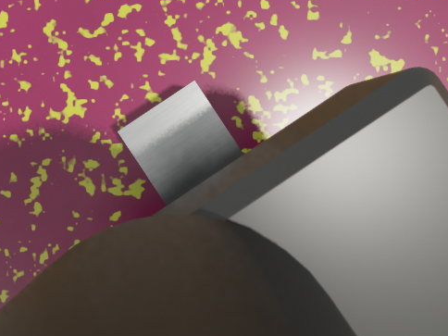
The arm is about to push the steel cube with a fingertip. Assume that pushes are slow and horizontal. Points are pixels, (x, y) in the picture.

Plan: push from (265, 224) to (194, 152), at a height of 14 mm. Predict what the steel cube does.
It slides along with almost no turn.
